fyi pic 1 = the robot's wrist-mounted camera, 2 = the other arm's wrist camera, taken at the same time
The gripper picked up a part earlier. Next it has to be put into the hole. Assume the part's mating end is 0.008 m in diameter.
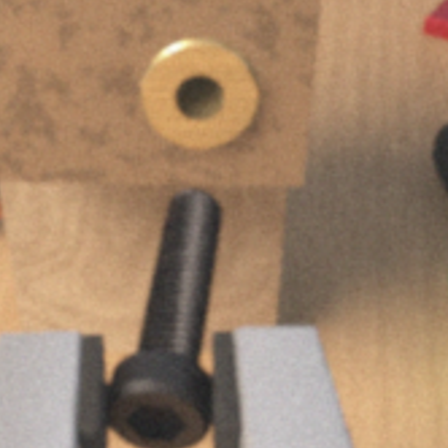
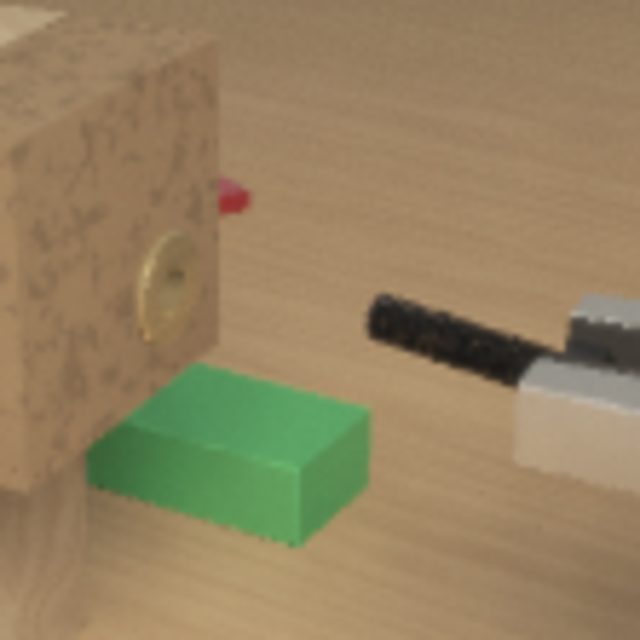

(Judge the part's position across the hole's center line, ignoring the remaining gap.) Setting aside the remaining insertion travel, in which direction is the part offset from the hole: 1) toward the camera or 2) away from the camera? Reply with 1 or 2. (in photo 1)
1
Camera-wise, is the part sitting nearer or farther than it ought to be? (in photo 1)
nearer
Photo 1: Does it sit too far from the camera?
No.
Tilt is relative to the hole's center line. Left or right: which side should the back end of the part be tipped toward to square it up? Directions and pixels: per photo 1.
Right
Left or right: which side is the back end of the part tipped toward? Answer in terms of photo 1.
Left
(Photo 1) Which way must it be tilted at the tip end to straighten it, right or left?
left
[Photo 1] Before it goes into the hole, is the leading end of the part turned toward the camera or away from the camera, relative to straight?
toward
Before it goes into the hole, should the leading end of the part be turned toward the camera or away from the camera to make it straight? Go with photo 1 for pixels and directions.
away
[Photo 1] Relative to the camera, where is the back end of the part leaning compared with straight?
Away from the camera
